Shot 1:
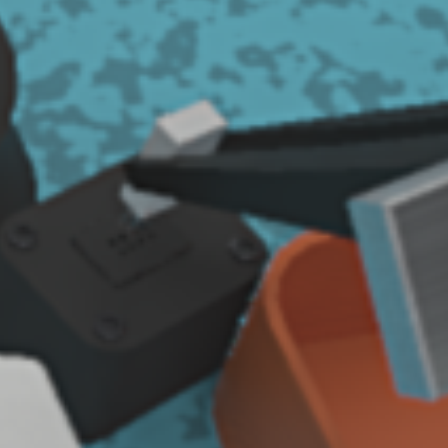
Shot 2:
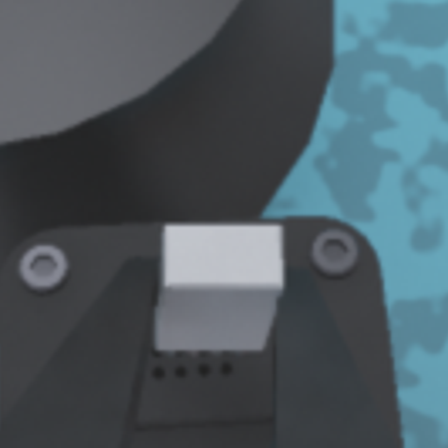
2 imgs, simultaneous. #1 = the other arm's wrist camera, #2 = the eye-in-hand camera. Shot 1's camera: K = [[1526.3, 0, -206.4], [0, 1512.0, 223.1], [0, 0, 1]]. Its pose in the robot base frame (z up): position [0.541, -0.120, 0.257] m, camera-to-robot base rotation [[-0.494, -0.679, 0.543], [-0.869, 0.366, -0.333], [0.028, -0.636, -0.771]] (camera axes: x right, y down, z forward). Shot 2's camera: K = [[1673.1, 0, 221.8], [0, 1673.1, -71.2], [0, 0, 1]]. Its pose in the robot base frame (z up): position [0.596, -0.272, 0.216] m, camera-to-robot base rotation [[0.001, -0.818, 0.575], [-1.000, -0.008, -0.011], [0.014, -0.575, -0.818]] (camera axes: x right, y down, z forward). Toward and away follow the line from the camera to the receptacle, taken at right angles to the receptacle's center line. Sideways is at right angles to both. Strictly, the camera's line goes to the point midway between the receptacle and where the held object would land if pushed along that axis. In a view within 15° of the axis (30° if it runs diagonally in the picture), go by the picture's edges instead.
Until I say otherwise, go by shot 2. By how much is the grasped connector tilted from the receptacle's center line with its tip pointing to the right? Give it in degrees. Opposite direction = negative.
-3.3
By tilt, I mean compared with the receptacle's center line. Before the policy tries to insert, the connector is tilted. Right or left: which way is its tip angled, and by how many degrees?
Left, 3.3 degrees
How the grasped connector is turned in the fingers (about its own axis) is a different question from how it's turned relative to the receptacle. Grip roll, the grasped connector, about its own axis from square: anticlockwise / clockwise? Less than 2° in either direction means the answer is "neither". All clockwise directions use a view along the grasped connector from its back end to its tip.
Anticlockwise
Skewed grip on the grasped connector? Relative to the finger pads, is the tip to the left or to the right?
Left
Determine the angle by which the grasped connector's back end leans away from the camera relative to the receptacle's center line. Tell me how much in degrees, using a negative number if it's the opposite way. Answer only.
-5.3
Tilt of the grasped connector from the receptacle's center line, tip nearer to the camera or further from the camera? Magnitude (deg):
5.3° further
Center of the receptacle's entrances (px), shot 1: [132, 238]
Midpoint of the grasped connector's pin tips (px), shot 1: [142, 219]
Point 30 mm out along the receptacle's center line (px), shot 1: [167, 131]
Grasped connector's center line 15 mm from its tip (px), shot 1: [167, 170]
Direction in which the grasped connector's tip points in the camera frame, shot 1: [-0.12, 0.59, 0.80]
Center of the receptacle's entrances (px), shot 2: [192, 359]
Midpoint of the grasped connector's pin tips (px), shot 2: [205, 340]
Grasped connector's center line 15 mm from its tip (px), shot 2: [214, 299]
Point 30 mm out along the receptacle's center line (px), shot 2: [191, 247]
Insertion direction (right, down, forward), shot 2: [-0.01, 0.57, 0.82]
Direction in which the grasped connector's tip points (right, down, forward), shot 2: [-0.07, 0.50, 0.87]
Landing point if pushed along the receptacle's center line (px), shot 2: [205, 355]
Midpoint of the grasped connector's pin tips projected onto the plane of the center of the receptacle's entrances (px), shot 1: [137, 234]
